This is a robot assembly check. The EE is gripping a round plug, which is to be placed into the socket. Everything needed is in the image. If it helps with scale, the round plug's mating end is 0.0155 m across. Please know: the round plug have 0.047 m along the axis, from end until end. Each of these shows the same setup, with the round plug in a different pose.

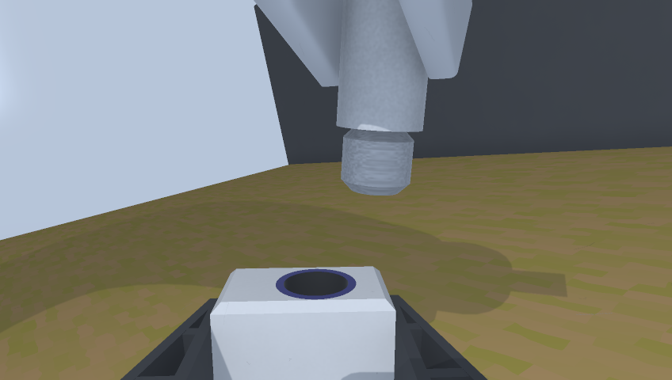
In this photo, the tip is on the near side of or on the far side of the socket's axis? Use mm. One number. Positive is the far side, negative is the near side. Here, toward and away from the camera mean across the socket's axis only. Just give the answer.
-3.7

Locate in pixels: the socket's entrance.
[316, 283]

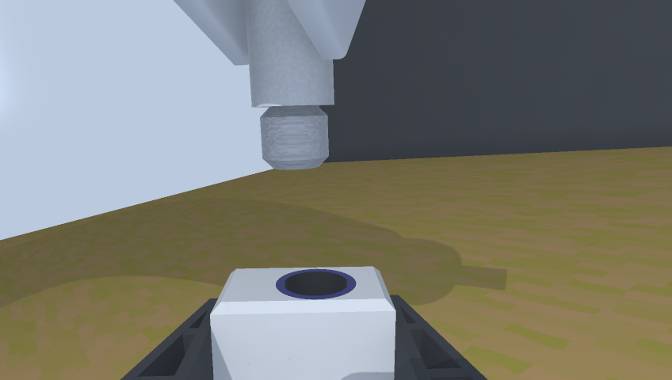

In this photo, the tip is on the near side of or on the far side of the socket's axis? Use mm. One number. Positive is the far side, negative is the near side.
1.6

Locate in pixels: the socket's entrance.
[316, 283]

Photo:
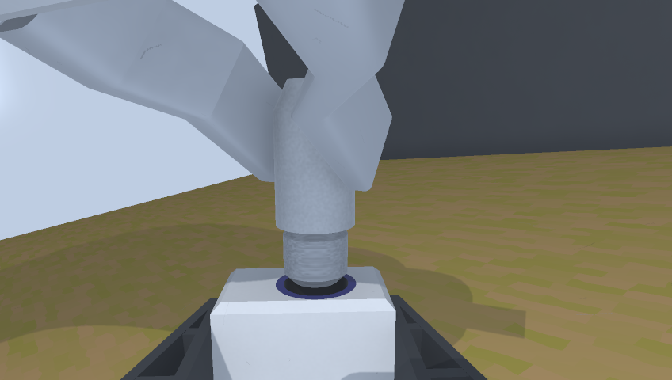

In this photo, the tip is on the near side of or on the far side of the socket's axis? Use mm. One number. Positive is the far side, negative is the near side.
-0.1

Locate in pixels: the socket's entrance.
[316, 283]

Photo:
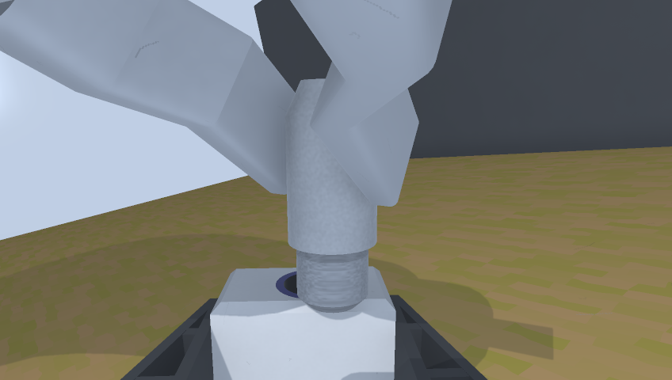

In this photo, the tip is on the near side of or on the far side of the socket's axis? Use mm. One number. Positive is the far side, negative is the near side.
-11.6

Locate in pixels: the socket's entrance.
[316, 283]

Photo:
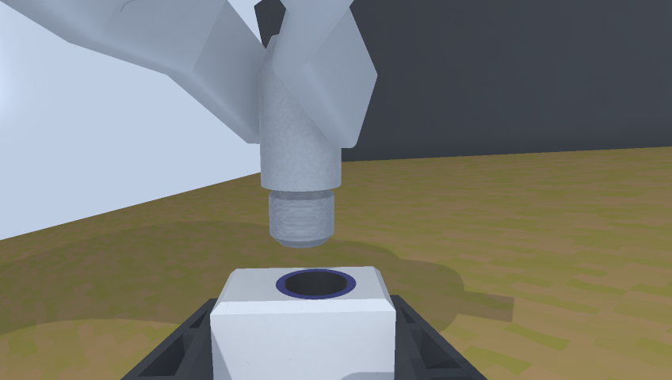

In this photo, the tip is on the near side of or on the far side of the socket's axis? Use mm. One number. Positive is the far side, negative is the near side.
1.3

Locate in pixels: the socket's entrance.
[316, 283]

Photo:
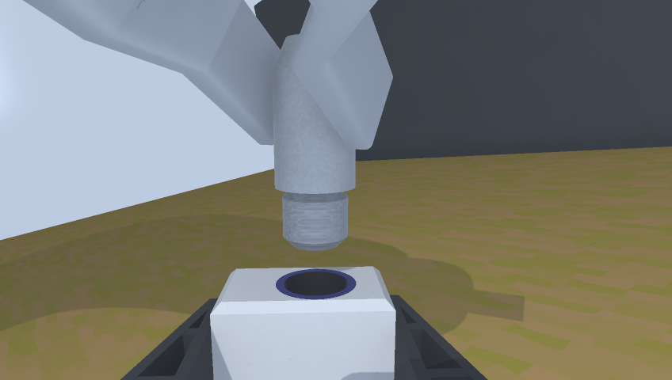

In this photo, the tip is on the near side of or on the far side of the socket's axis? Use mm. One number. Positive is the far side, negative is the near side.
0.0

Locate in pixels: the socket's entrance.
[316, 283]

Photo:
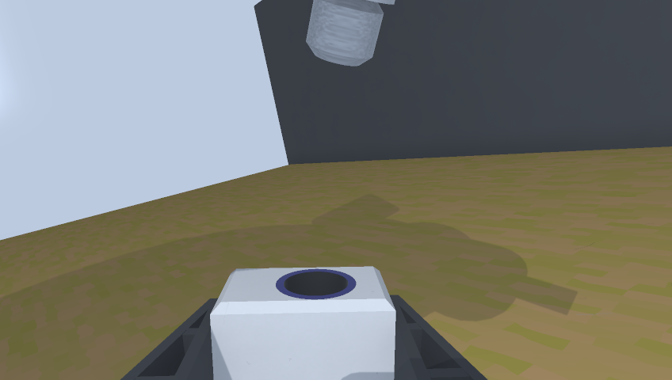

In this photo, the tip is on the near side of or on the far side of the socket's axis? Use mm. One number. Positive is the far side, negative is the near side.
3.2

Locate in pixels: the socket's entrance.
[316, 283]

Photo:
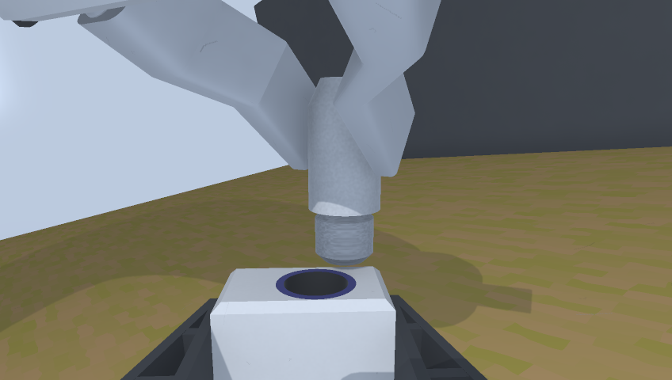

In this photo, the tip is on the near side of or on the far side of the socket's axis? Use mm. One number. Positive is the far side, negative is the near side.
11.9

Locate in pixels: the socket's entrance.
[316, 283]
